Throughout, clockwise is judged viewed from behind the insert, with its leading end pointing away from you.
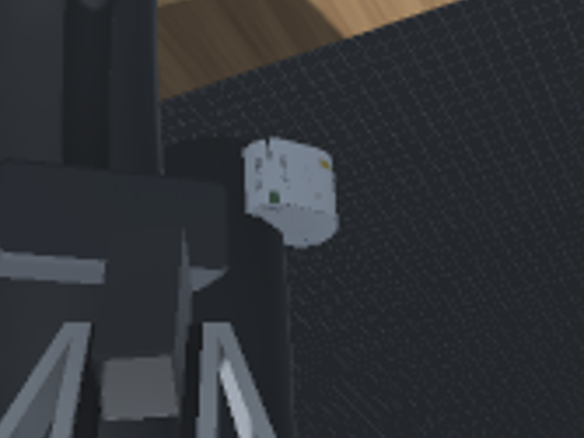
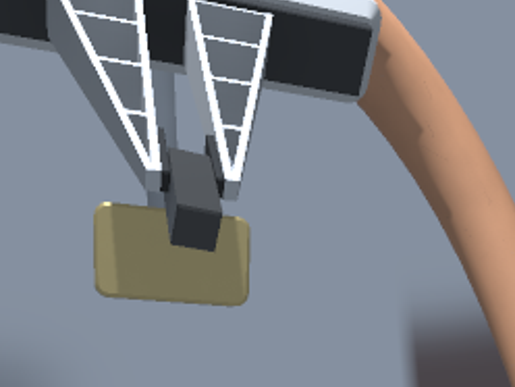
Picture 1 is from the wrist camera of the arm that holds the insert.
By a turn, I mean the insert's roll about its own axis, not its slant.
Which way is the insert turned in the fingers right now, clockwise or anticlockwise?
Anticlockwise
